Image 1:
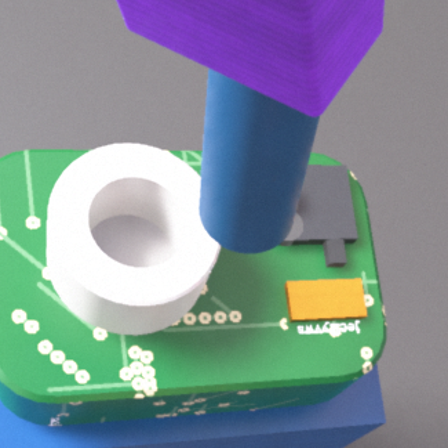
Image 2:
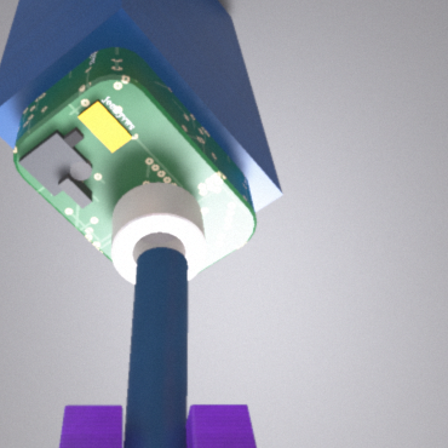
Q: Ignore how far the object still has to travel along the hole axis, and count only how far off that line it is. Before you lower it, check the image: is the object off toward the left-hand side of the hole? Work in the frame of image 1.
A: No
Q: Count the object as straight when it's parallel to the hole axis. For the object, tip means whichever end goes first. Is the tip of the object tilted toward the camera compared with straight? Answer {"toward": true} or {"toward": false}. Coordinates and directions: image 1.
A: {"toward": true}
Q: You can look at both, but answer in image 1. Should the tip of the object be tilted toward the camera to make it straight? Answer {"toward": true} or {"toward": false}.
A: {"toward": false}
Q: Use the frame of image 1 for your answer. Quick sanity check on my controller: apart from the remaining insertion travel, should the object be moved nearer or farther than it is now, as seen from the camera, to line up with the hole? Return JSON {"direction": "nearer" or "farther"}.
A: {"direction": "farther"}
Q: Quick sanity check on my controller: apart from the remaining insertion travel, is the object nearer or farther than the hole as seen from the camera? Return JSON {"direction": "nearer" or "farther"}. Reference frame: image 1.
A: {"direction": "nearer"}
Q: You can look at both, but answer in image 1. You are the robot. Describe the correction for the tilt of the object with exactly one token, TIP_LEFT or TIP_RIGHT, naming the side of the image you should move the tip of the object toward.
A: TIP_LEFT
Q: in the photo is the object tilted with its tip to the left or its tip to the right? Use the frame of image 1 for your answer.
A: right
